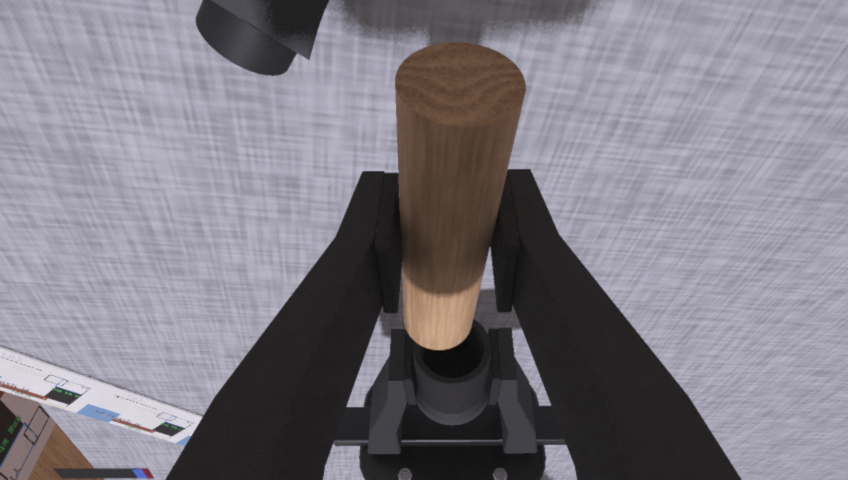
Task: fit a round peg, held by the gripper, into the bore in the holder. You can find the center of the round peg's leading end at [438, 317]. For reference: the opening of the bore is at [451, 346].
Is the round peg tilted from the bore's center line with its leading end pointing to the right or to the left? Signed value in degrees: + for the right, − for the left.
-3.5
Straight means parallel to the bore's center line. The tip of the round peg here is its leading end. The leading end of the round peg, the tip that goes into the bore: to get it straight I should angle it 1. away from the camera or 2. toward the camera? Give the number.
2
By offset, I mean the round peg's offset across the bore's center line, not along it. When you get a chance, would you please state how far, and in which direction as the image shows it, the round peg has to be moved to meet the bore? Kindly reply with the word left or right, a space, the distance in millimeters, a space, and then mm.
right 3.2 mm
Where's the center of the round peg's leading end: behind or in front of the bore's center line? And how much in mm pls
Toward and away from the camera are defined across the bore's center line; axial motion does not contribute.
1.8 mm in front
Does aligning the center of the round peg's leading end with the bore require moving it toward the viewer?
No
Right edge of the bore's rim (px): [484, 346]
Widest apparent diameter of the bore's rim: 65 px
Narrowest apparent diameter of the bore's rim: 60 px
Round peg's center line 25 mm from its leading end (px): [443, 259]
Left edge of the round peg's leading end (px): [403, 316]
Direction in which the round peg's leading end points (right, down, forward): [-0.03, 0.57, 0.82]
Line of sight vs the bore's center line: 24.9°
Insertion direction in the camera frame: [0.03, 0.61, 0.79]
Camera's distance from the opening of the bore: 13.3 cm
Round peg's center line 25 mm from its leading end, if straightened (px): [435, 254]
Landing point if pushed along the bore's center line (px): [439, 353]
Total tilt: 4.4°
